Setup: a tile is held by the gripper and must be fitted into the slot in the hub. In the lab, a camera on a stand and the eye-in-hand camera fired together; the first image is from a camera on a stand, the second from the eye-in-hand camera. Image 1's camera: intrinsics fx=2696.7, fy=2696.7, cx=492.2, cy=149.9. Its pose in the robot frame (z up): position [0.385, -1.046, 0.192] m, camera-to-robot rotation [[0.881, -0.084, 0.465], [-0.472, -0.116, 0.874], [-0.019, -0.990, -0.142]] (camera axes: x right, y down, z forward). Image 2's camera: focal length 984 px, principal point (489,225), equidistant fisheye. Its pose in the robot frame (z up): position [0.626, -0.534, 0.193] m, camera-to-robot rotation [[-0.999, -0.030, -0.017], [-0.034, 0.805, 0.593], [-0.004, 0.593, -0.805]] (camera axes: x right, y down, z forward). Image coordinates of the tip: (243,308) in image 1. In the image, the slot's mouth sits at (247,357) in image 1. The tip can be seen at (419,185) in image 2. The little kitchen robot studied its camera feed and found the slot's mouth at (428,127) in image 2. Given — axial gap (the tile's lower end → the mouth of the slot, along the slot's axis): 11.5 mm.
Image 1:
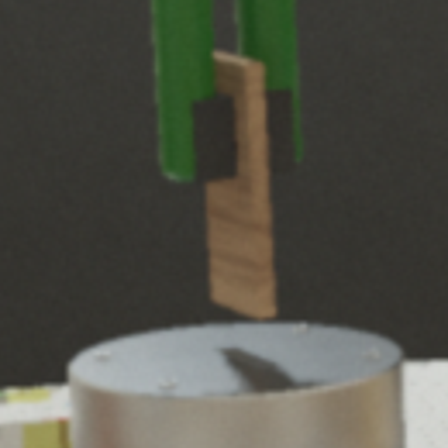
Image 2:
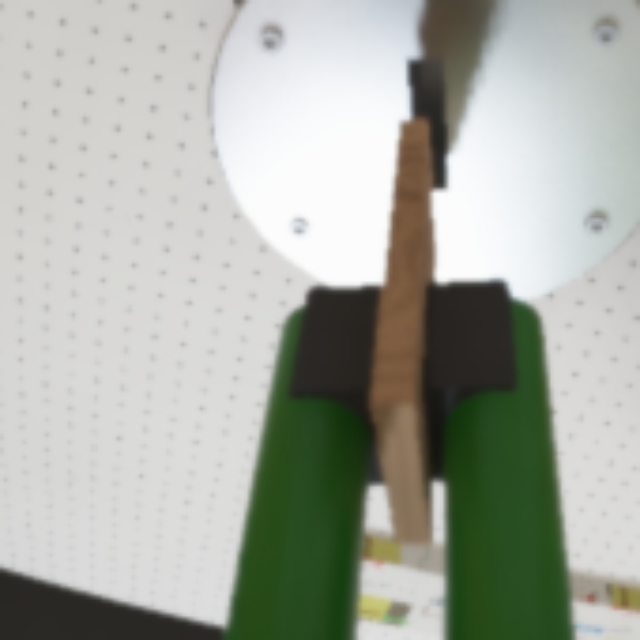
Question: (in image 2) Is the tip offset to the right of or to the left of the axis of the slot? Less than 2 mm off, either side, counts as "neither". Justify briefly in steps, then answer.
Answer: Tip at (419,185), slot at (428,127)
Gap along the axis ≈ 11.5 mm
Pushed straight in, it lands at (423,147)
Its miss has a component of 3.2 px left
Scale that way ≈ 5.84 px/mm
Offset = 3.2 / 5.84 = 0.5 mm
Answer: neither
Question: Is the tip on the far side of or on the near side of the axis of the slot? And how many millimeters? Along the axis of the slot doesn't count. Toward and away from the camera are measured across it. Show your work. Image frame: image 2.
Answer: Image 2: tip at (419,185), slot at (428,127)
Image 1: tip at (243,308), slot at (247,357)
Let g be the gap along the axis, d the offset away from image 2's camera, and s the offset to the right in image 2
s ≈ -0.6 mm
In image 2 it looks 9.4 mm out along the axis: 0.51 g + 0.86 d = 9.4
In image 1 it looks 12.1 mm out along the axis: 0.98 g + 0.21 d - 0.06 s = 12.1
Solving: g = 11.4 mm, d = 4.2 mm
Answer: Far side, 4.2 mm
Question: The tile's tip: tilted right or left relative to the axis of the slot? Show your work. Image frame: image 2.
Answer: Tip at (419,185)
50 mm back along its center line: (407,405)
If it were straight, that would be at (394,412)
The difference has a component of 11.6 px right
At about 8.14 px/mm, that's 11.6 / 8.14 = 1.4 mm
Its back end leans asin(1.4 / 50) = 2° that way, so its tip points left
Answer: Left
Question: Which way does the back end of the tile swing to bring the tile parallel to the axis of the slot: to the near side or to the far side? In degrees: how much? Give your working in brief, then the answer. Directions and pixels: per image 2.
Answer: If it were straight, the tile would be seen about 34° from end-on
It's seen about 33° from end-on
Its back end leans 34 - 33 = 1° to the near side, so its tip points to the far side
Answer: Far side, 1 degree
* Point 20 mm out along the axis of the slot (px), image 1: (245,277)
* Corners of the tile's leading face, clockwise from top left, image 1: (212,300), (228,298), (275,316), (258,319)
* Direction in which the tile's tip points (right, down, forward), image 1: [0.03, 0.98, 0.18]
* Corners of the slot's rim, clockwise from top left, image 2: (405,58), (444,57), (450,192), (414,192)
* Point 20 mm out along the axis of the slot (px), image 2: (421,194)
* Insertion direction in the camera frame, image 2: [0.00, -0.59, 0.81]
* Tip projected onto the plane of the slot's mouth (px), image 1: (244,354)
